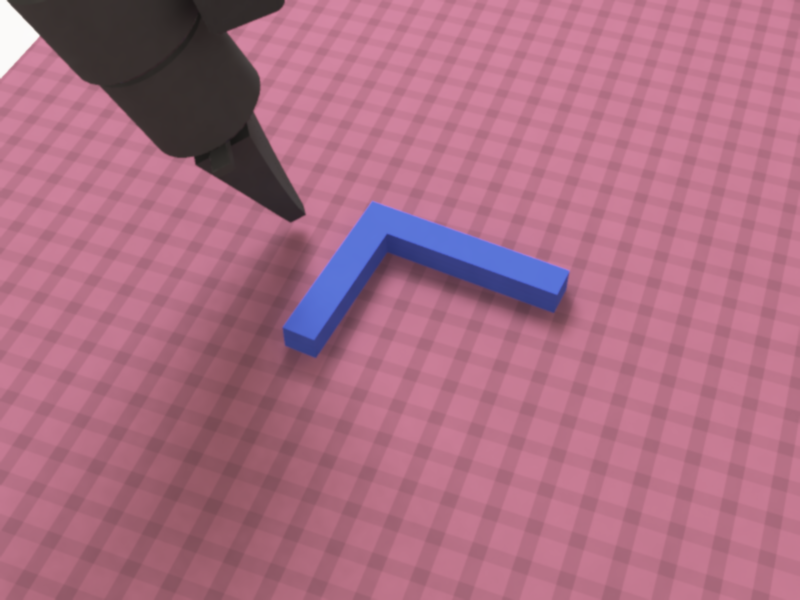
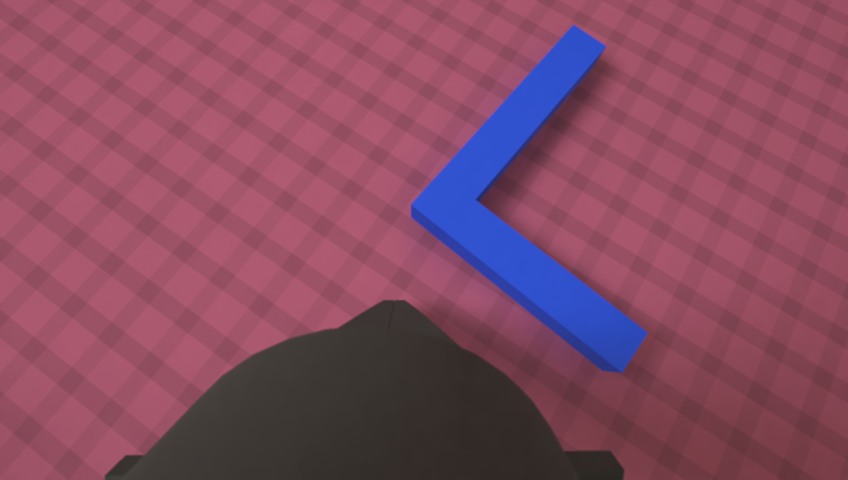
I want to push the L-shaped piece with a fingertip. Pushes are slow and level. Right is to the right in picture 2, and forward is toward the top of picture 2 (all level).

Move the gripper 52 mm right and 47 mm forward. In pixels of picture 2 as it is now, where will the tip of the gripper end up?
(512, 205)

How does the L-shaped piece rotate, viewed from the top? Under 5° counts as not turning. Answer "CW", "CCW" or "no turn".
no turn

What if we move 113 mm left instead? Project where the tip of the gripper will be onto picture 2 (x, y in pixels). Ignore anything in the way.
(113, 310)
